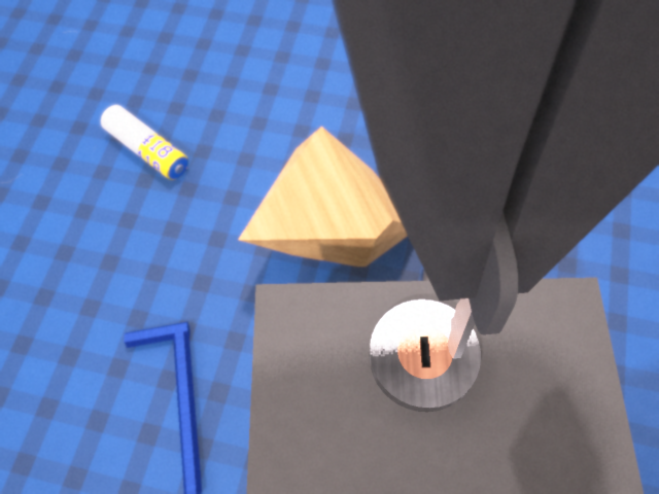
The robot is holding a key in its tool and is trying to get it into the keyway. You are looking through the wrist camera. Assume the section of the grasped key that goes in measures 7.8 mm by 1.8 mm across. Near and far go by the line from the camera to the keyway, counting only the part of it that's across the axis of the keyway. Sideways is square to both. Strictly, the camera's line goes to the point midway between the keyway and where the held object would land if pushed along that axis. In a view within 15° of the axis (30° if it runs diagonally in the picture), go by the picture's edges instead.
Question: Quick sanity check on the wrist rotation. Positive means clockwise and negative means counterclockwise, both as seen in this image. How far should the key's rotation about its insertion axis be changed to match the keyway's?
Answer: 5°
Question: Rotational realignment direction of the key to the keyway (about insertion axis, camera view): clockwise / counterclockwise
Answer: clockwise
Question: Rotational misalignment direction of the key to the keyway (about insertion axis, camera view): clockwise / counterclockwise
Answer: counterclockwise
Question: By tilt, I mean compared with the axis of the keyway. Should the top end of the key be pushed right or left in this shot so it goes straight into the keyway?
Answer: Right.
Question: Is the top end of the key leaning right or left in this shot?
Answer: Left.
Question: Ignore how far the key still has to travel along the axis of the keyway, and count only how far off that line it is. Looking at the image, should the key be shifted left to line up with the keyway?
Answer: Yes
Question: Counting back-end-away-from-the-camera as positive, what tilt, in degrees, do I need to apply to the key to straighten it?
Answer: -4 degrees
